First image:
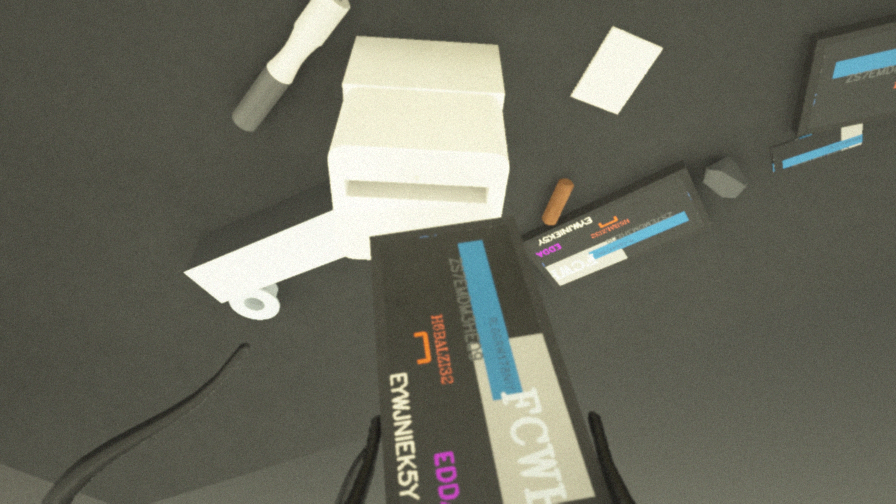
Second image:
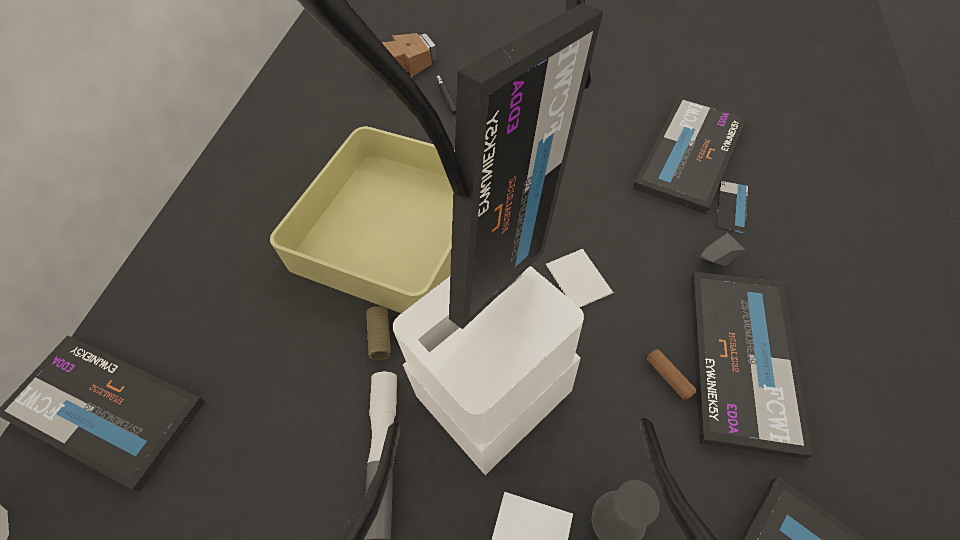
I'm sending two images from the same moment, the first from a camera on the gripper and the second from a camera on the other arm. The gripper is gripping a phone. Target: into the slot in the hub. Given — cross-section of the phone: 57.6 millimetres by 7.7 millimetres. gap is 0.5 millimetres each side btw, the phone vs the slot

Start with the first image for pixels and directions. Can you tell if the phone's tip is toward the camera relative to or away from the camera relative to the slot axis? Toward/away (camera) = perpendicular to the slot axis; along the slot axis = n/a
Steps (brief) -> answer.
The first image: leading end at x=442, y=231, slot at x=416, y=191
The second image: leading end at x=498, y=284, slot at x=471, y=306
Let g be the gap along the axis, d the offset away from the first image's camera, and s the offset to the right in the first image
s ≈ 11.1 mm
In the first image it looks 15.0 mm out along the axis: 0.62 g + 0.78 d - 0.03 s = 15.0
In the second image it looks 8.1 mm out along the axis: 0.49 g - 0.71 d + 0.5 s = 8.1
Solving: g = 15.7 mm, d = 7.2 mm
Answer: Away
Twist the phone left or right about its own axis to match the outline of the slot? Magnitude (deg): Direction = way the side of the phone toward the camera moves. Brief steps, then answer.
Across its leading end, its midline runs from x=370, y=242 to x=513, y=221
Matched to the slot, that would run from x=369, y=235 to x=512, y=228
So it's rolled about 7° left
Answer: Right, 7 deg
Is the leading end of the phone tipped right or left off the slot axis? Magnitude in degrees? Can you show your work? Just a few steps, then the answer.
Leading end at x=442, y=231
50 mm back along its center line: x=462, y=333
If it were straight, that would be at x=440, y=333
The difference has a component of 22.4 px right
At about 2.98 px/mm, that's 22.4 / 2.98 = 7.5 mm
Its rear end leans asin(7.5 / 50) = 9° that way, so its leading end points left
Answer: Left, 9 deg
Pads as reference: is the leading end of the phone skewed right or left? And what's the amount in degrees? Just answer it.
Left, 9 deg
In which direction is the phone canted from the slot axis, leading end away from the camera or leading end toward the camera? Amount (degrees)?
0 deg
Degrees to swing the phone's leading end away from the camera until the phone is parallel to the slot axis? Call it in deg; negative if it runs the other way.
0
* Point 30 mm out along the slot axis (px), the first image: x=412, y=242
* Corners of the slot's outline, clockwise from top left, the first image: x=343, y=179, x=489, y=187, x=486, y=203, x=345, y=196
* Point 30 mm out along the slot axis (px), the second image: x=467, y=271
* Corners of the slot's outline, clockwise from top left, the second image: x=417, y=339, x=510, y=264, x=522, y=275, x=429, y=352
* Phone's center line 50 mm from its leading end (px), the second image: x=511, y=203
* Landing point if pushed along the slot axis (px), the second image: x=499, y=301
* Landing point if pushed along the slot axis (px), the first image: x=442, y=206
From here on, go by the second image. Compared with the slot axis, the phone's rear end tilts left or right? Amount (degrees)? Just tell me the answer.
Right, 7 deg
